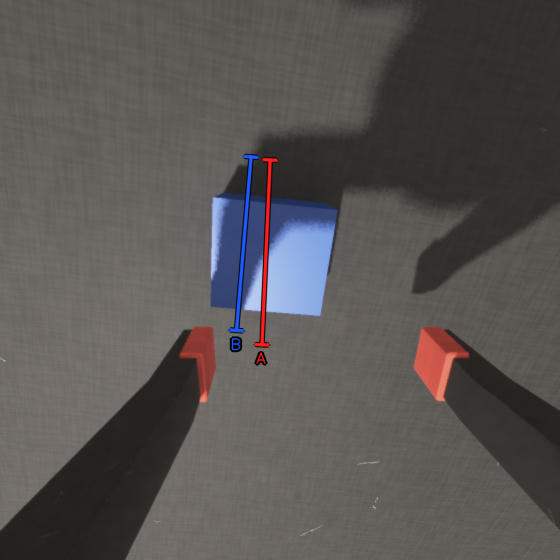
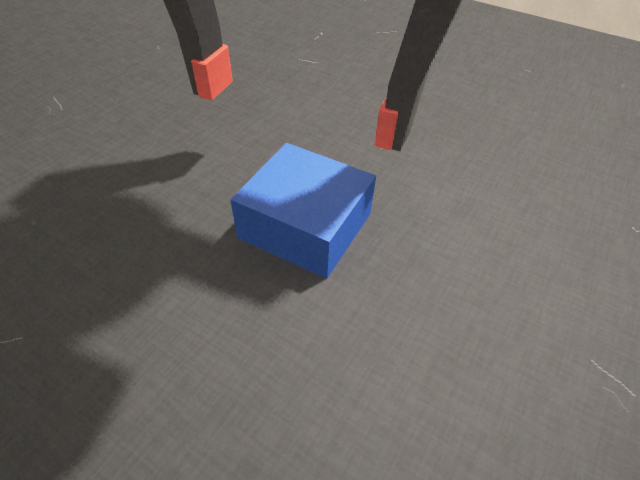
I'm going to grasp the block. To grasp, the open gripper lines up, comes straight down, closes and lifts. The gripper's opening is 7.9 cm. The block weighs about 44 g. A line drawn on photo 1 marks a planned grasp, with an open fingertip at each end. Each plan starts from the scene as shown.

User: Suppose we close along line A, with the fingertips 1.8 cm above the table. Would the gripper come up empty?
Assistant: No

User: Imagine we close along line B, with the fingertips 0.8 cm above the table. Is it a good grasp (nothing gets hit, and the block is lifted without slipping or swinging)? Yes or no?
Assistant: Yes

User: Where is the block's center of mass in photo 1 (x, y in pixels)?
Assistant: [270, 253]
